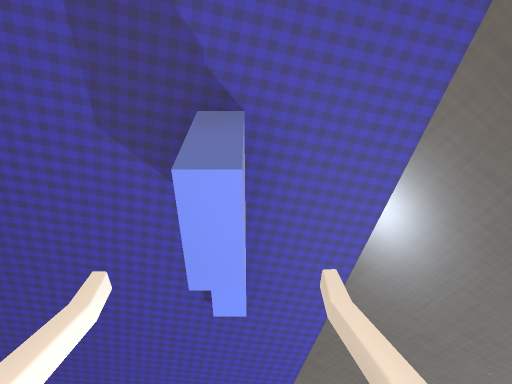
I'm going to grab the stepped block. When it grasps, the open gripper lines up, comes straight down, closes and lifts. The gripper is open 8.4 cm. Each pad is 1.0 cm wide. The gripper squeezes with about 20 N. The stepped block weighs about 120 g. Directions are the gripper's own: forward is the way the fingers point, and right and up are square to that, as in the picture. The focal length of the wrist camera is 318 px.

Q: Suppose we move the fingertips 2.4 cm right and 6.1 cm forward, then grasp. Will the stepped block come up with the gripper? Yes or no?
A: Yes

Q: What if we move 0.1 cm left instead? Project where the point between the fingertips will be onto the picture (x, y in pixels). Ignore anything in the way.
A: [214, 279]

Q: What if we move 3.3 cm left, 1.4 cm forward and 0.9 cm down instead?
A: [147, 269]

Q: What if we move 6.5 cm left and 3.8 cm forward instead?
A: [91, 222]

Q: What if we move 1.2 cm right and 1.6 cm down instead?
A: [247, 306]
